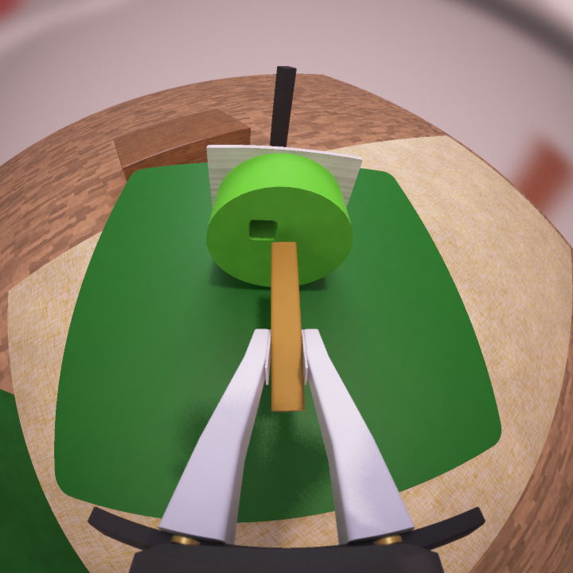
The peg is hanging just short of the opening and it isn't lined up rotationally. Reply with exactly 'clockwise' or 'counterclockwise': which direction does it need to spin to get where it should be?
clockwise

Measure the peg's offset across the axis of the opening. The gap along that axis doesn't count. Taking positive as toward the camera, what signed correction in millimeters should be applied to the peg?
+6 mm

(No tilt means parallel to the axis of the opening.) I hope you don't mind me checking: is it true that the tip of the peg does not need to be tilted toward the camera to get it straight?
Yes

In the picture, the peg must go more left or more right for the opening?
More left

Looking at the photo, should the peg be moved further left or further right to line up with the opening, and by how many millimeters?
Further left, 14 mm

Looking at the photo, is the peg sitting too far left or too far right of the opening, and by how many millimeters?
Too far right, 14 mm
